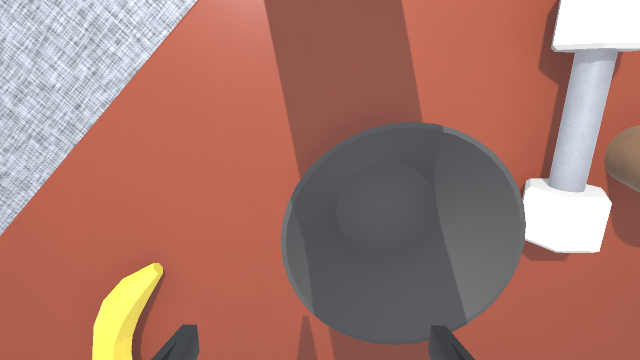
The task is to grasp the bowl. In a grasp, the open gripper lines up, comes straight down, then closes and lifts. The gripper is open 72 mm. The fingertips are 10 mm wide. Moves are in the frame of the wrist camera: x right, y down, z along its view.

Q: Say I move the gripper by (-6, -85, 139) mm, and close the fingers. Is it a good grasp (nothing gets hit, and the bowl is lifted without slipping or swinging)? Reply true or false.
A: false
